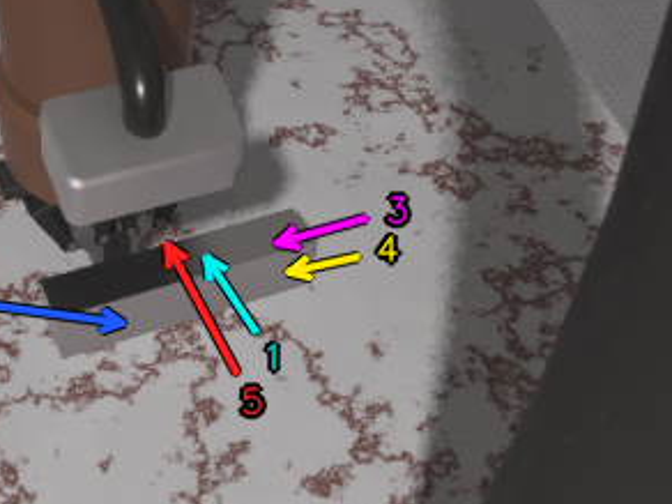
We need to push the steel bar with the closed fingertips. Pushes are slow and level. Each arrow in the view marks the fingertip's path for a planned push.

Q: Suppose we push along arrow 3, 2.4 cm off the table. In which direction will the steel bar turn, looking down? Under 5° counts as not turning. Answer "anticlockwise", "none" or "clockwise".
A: none
